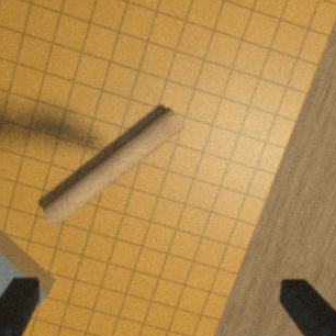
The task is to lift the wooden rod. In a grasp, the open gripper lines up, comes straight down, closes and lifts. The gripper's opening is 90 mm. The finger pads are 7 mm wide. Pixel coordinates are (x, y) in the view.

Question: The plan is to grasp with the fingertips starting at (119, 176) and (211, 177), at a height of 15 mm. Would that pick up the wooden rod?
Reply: No
